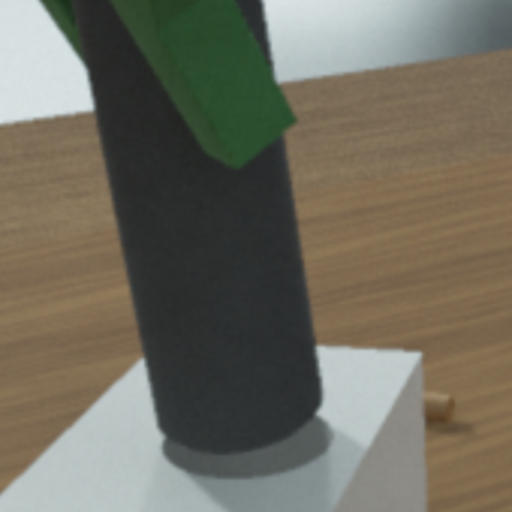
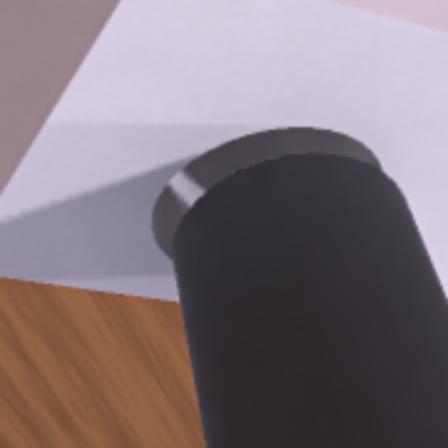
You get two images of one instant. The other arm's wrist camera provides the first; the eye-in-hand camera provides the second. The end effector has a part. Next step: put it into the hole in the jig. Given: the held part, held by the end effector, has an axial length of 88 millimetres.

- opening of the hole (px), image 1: [248, 439]
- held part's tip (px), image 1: [242, 417]
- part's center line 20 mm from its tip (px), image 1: [218, 279]
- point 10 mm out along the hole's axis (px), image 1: [242, 369]
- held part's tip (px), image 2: [287, 226]
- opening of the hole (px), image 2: [268, 206]
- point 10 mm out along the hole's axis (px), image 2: [296, 300]
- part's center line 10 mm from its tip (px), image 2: [314, 318]
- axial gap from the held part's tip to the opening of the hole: 2.8 mm
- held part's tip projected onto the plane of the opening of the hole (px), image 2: [279, 202]
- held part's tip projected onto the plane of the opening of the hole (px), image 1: [243, 436]

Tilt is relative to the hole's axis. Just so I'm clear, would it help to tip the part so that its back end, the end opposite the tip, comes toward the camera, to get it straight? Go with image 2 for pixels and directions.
No

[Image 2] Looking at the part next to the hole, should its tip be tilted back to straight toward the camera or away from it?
Its tip should be tilted back toward the camera.

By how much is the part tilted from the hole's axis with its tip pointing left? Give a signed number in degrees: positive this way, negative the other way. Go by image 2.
-1

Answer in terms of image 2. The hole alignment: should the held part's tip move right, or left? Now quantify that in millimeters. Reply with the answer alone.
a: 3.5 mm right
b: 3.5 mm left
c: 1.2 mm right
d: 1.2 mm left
d

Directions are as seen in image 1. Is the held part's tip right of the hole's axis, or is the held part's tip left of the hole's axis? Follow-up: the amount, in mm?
0.5 mm left

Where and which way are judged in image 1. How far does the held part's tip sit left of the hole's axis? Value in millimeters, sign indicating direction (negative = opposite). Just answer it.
0.5
